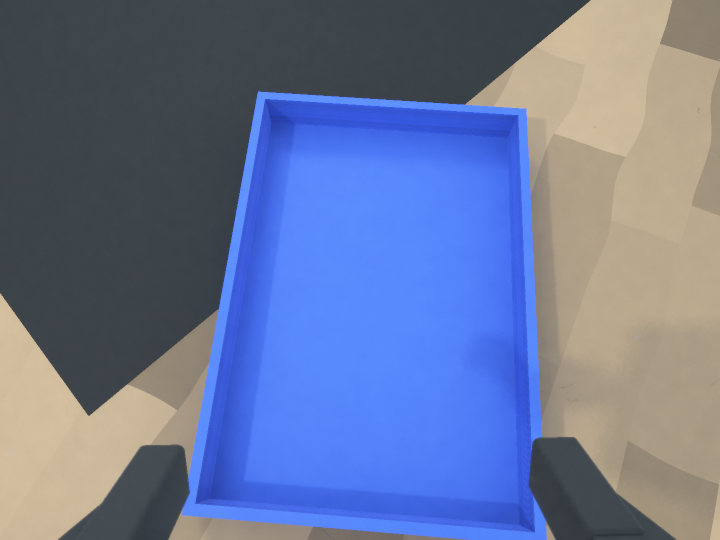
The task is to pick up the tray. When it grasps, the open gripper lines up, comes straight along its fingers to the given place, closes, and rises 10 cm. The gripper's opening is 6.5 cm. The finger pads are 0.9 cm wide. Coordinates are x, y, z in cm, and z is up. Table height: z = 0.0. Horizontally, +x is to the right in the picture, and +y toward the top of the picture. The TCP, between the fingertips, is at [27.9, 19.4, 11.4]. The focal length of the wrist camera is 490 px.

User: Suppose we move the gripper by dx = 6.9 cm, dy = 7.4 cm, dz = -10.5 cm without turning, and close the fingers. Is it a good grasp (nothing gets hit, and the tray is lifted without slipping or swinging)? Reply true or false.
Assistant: true

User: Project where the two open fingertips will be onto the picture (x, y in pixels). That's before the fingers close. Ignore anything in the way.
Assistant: [442, 279] and [588, 277]

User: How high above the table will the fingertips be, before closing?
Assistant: 0.9 cm

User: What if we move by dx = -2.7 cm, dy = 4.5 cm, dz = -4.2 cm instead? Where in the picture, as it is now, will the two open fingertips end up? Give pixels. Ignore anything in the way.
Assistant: [161, 303] and [376, 300]

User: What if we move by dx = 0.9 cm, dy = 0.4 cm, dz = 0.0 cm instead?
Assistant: [238, 446] and [574, 440]

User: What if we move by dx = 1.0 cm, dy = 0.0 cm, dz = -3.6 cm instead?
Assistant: [272, 463] and [522, 458]
